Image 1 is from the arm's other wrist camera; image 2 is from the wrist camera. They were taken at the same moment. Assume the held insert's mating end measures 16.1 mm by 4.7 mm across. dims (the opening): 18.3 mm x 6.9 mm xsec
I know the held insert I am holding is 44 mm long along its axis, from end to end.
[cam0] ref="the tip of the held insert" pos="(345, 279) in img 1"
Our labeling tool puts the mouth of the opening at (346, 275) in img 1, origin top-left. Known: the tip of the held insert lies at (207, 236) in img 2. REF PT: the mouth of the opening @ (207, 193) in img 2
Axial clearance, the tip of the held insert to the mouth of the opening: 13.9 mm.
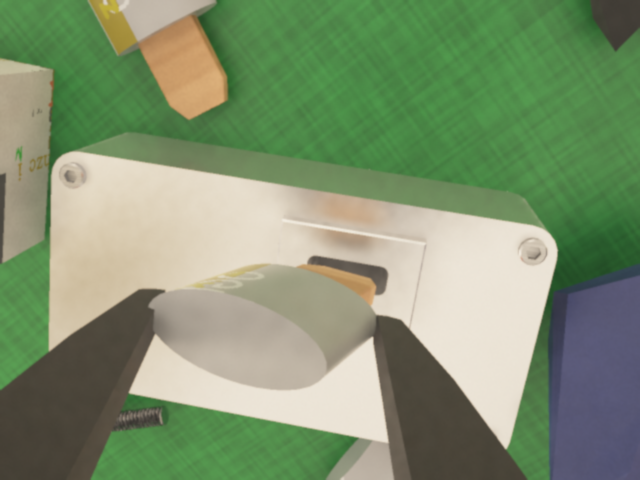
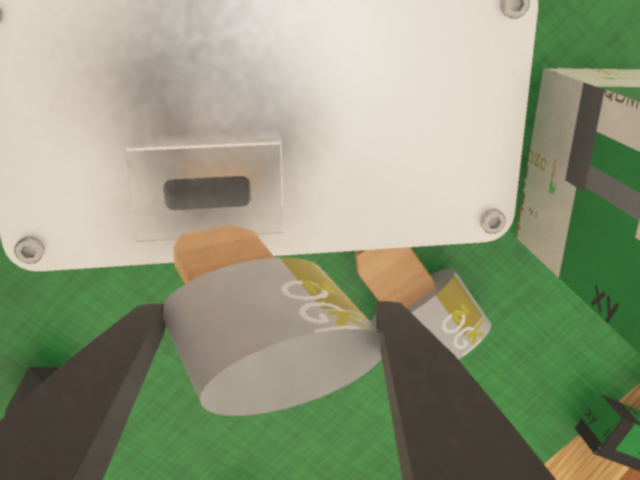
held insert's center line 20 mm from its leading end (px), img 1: (303, 301)
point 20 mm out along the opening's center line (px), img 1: (337, 310)
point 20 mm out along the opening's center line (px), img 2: (207, 228)
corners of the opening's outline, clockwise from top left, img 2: (162, 179), (250, 175), (251, 206), (165, 210)
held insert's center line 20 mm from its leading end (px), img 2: (241, 287)
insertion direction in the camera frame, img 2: [-0.14, -0.38, 0.91]
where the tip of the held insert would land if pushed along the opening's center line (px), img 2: (207, 211)
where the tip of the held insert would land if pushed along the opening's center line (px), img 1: (350, 258)
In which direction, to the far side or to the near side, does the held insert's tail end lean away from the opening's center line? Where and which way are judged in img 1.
near side
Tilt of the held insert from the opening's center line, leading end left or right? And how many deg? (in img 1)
18° right
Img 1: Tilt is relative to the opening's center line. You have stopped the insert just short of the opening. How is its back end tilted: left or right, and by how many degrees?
Left, 18°
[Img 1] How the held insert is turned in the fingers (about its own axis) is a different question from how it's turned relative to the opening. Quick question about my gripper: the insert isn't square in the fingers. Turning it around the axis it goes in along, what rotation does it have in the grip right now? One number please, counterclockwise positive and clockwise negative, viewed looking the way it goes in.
-2°
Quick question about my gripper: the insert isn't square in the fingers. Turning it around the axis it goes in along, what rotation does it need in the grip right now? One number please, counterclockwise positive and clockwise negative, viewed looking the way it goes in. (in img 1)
2°
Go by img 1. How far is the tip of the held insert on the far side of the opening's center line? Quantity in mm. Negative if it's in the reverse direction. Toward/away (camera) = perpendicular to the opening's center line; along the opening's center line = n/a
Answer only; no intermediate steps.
-4.2
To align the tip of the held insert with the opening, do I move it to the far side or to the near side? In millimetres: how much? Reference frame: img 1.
4.2 mm to the far side
